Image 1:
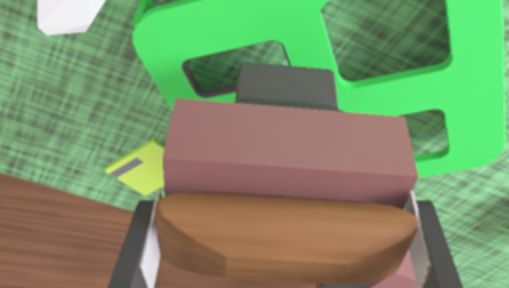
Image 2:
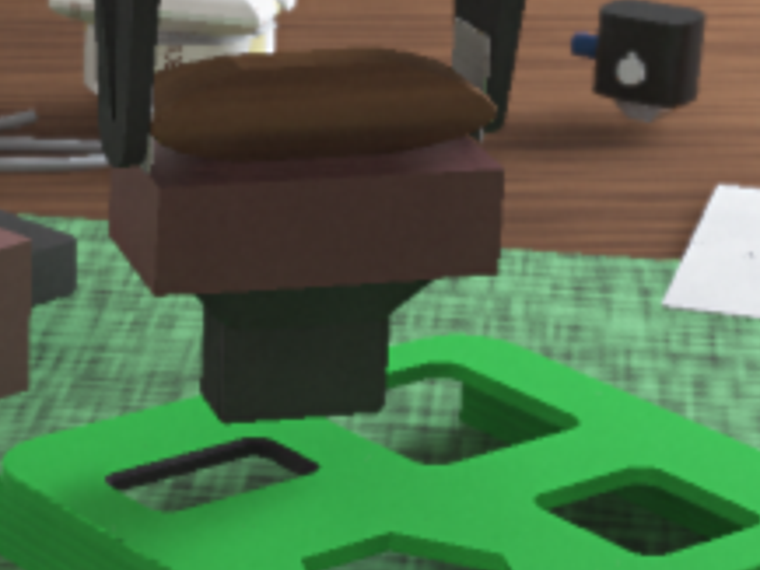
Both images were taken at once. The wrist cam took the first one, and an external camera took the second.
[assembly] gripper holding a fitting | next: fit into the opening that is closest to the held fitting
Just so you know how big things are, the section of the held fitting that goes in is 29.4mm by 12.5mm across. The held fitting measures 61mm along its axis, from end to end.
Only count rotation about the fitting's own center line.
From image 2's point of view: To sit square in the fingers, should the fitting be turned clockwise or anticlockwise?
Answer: Anticlockwise

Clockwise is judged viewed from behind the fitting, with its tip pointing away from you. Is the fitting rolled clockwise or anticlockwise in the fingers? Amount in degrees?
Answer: Clockwise, 7 degrees
